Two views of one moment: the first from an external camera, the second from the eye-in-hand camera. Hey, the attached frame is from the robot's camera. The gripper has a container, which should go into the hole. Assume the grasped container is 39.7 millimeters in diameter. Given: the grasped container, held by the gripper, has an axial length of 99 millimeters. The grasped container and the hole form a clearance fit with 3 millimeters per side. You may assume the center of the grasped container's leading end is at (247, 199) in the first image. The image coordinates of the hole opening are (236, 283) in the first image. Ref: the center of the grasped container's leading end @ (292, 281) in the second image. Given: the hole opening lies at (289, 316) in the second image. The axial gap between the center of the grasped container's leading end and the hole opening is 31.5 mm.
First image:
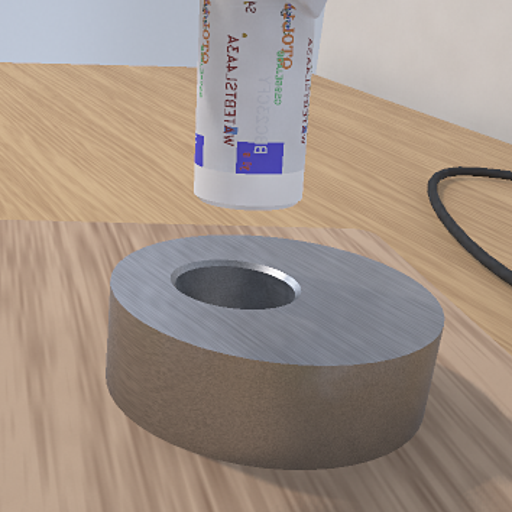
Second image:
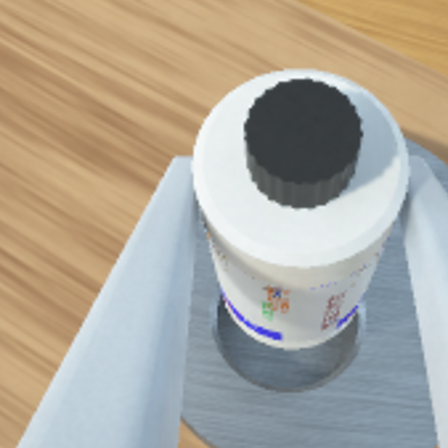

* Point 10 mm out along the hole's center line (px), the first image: (238, 258)
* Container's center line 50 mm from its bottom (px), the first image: (255, 57)
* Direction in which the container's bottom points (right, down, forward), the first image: [-0.05, 0.93, 0.36]
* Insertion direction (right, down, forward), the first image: [-0.10, 0.90, 0.43]
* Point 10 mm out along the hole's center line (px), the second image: (292, 309)
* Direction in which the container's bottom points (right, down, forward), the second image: [0.01, 0.49, 0.87]
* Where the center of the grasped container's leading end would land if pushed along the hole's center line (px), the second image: (281, 305)
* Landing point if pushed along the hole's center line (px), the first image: (238, 279)
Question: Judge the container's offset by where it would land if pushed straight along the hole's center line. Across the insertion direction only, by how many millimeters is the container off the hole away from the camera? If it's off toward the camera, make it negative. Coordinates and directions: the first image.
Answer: +4 mm
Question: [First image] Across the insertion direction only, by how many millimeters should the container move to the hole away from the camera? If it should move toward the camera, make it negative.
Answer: -4 mm
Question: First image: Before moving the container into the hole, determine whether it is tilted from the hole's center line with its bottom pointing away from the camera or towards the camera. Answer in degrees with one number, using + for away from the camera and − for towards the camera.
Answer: -4
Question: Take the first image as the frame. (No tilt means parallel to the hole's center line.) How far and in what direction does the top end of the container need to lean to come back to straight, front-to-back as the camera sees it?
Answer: 4° toward the camera
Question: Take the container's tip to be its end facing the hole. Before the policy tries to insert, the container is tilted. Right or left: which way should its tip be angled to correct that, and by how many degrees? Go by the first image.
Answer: Left, 3 degrees
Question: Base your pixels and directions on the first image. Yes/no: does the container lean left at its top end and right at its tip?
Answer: yes
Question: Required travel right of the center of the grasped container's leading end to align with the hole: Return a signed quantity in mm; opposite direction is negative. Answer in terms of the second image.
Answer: 2
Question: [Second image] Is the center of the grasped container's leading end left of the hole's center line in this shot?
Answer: Yes
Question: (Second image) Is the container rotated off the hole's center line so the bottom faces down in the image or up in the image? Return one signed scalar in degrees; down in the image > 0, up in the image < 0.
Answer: 0
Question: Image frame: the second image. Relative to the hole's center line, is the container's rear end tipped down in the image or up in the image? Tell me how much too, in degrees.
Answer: 0°
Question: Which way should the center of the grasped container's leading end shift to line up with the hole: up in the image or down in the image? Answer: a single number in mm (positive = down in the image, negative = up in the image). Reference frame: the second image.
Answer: 4
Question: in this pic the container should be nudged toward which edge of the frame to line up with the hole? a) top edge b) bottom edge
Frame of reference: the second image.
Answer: b
